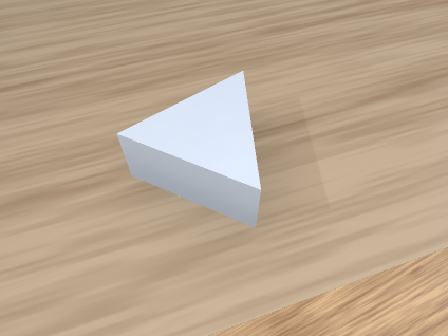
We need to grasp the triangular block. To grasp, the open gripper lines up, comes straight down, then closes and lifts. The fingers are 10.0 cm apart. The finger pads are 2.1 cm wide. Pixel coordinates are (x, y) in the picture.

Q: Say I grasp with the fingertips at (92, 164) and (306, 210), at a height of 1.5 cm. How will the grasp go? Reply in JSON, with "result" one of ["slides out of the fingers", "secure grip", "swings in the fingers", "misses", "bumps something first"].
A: {"result": "secure grip"}
